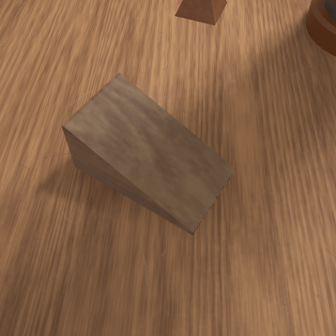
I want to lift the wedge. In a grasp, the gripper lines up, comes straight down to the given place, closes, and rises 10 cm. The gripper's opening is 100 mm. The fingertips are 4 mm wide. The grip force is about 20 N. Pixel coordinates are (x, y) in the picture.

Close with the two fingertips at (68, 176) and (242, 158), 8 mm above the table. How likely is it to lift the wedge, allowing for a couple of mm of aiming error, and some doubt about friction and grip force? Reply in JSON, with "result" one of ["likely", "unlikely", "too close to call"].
{"result": "too close to call"}
